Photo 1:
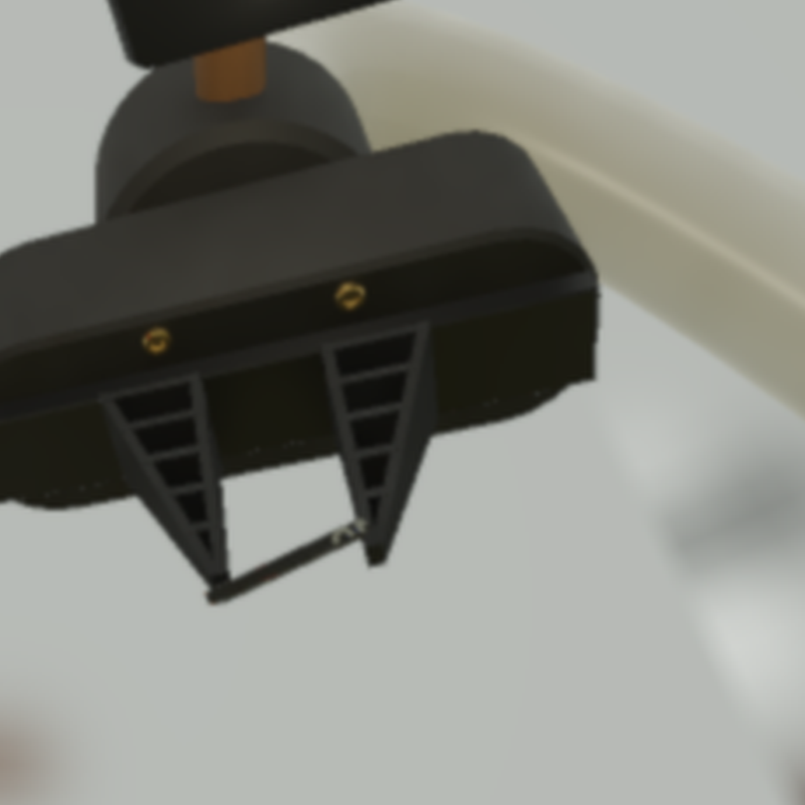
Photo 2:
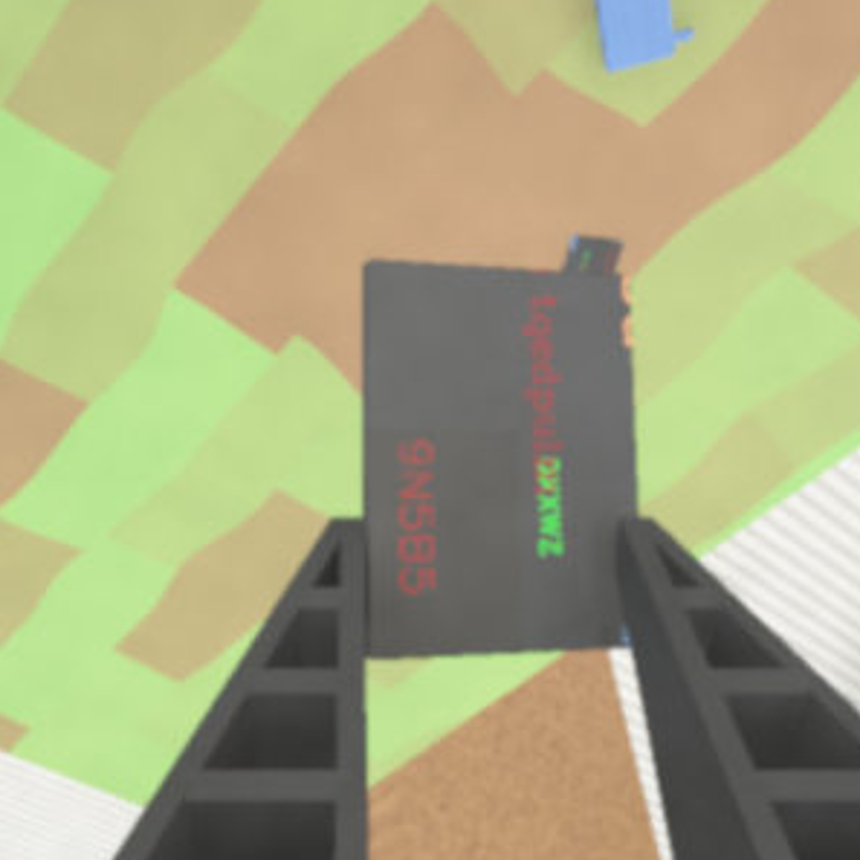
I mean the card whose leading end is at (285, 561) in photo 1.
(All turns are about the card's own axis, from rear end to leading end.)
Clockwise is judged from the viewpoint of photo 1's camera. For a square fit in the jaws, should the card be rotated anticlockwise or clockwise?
Clockwise
